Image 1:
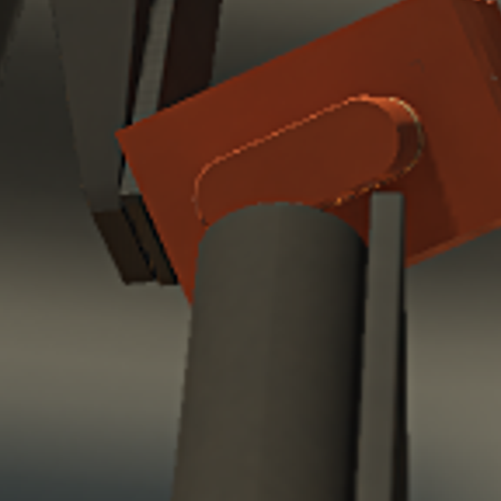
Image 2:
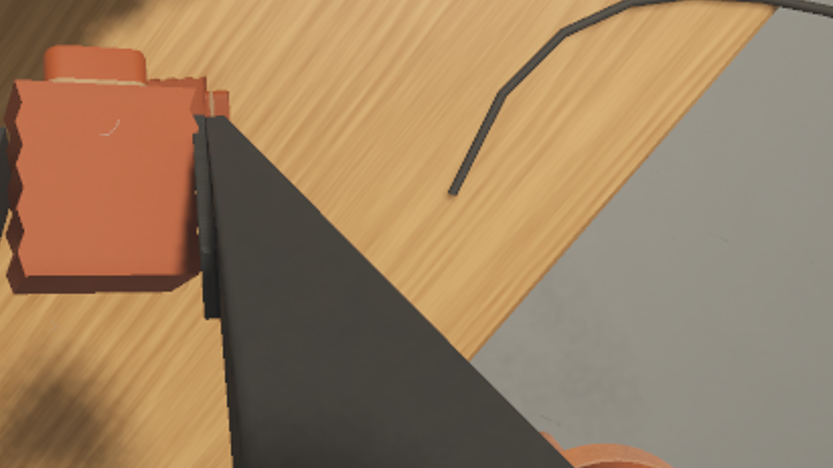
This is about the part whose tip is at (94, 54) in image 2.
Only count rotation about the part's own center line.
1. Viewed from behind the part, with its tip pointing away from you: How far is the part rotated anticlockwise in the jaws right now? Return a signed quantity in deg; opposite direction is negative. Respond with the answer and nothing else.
-17.3
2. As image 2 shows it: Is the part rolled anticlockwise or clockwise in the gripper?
clockwise
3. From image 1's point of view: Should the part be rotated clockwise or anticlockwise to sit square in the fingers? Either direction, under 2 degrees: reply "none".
clockwise
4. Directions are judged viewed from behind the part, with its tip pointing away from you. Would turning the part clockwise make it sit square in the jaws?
no
